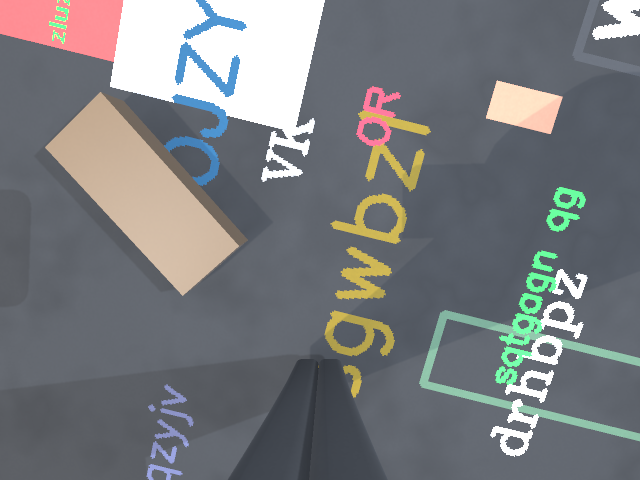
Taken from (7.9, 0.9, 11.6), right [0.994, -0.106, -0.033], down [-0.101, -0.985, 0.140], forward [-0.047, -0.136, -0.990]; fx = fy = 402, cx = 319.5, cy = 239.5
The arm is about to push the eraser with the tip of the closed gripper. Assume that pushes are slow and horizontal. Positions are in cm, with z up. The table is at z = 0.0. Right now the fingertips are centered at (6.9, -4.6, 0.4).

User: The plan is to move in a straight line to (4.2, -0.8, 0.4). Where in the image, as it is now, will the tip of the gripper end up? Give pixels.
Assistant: (209, 259)

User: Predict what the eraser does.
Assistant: It slides along with almost no turn.
